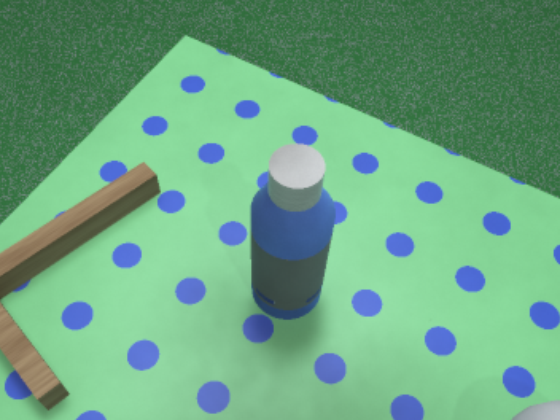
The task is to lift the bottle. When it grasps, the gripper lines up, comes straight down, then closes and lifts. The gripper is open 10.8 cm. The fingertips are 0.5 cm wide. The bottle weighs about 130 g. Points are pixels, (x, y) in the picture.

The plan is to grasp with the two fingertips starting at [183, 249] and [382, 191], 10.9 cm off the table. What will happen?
It slips out as the fingers close.
